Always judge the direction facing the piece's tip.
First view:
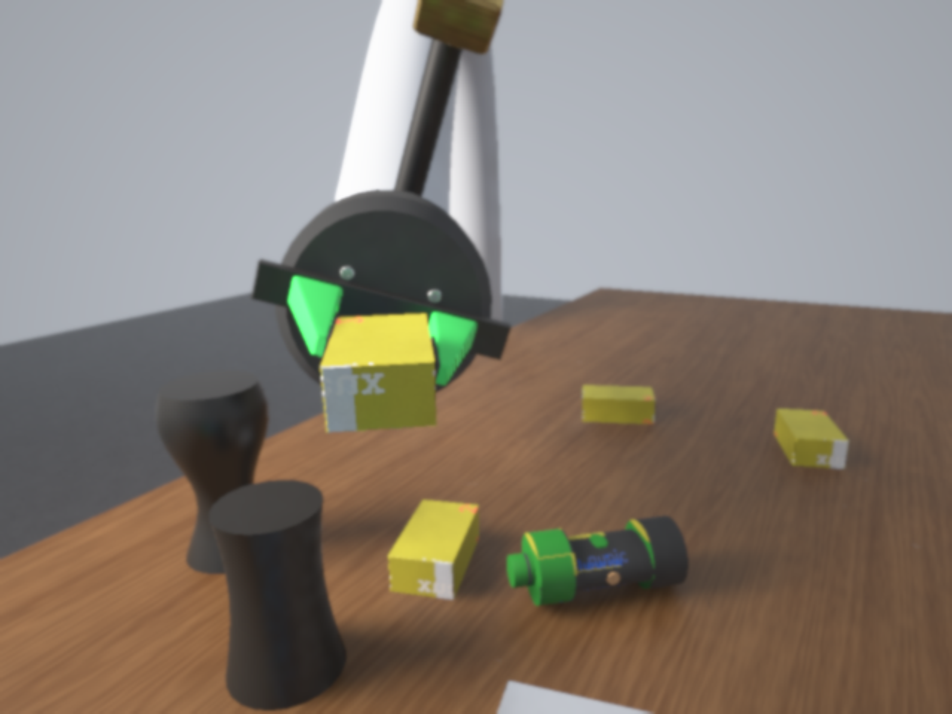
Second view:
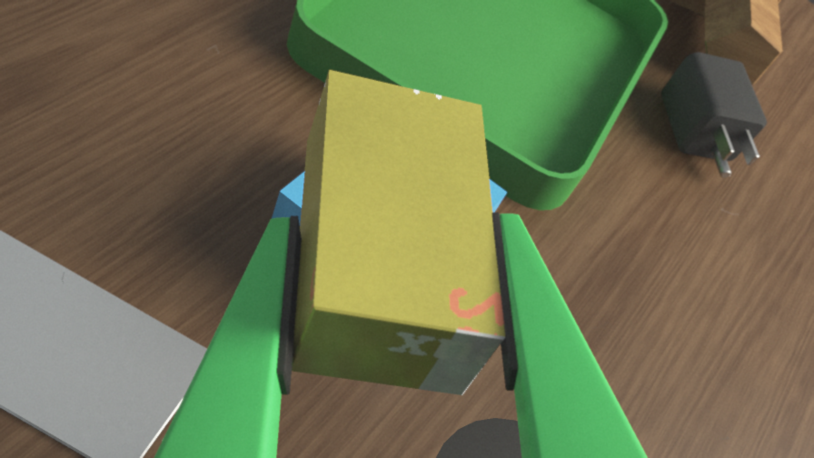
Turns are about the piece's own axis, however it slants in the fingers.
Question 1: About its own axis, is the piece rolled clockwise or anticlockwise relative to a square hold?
anticlockwise
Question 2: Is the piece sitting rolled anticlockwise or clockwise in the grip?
anticlockwise
